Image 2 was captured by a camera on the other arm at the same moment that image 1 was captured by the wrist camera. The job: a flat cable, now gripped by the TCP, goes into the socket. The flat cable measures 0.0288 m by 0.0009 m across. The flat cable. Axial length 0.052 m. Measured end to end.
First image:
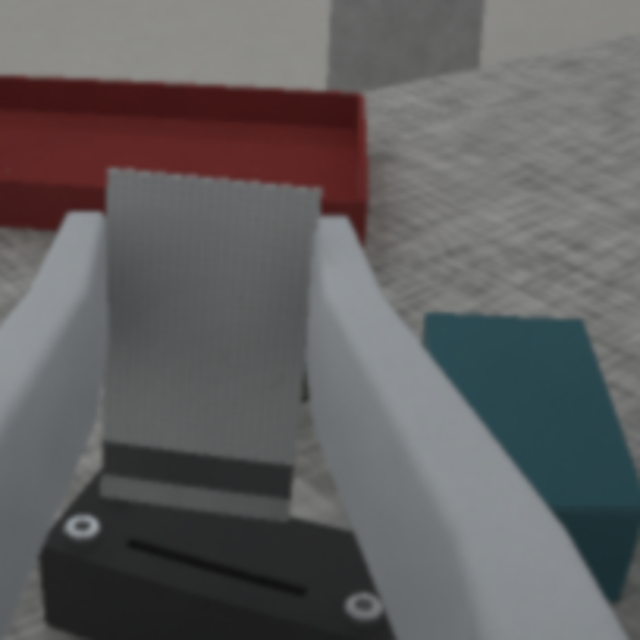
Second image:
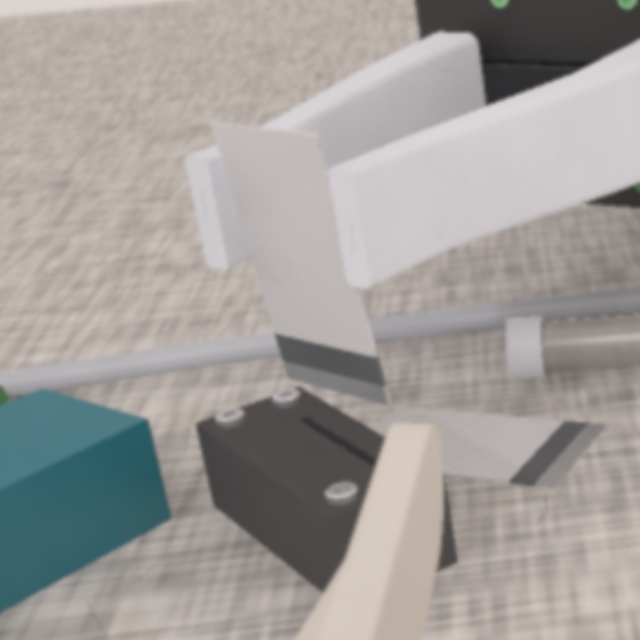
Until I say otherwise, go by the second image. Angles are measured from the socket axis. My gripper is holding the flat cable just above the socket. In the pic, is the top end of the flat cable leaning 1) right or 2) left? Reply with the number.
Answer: 2
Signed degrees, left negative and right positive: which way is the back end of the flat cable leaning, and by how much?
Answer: -5°
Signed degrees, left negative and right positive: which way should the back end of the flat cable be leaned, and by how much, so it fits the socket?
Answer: +5°
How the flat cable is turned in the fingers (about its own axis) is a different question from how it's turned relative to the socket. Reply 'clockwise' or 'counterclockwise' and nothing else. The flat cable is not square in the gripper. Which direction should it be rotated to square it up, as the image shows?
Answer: counterclockwise
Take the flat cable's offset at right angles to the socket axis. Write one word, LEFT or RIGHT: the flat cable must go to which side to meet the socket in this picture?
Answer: LEFT
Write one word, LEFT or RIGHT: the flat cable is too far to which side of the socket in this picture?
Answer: RIGHT
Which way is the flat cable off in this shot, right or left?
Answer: It's off to the right.
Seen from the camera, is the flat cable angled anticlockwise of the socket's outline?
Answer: Yes
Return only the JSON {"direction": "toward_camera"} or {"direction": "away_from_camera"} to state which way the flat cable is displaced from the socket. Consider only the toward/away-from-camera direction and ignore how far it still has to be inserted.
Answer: {"direction": "toward_camera"}
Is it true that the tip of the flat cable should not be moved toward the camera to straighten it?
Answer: No
